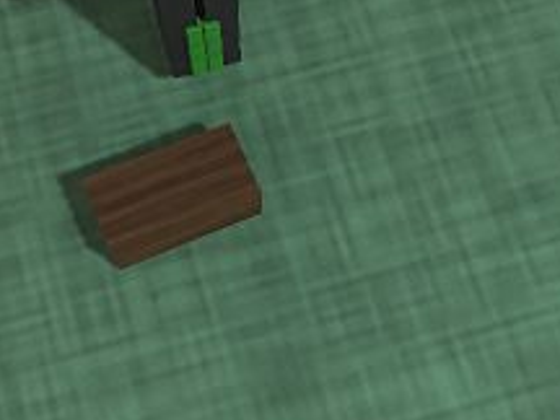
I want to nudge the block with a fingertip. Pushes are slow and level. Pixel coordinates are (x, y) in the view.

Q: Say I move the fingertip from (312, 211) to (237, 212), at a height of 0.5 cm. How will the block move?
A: It slides along with almost no turn.
